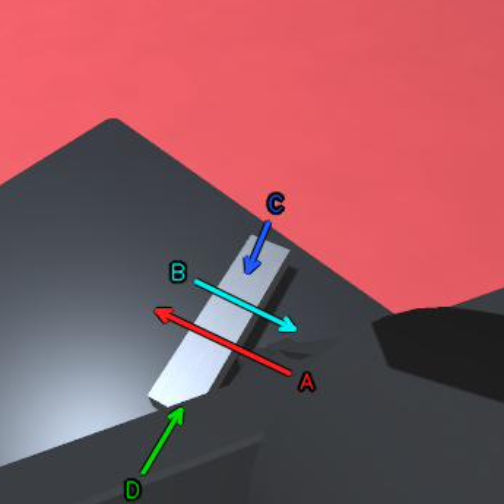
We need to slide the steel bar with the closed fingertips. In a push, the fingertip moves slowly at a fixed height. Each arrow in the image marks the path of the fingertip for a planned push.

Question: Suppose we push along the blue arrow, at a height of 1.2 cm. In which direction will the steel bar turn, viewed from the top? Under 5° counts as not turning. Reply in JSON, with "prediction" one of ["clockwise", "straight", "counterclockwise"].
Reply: {"prediction": "straight"}
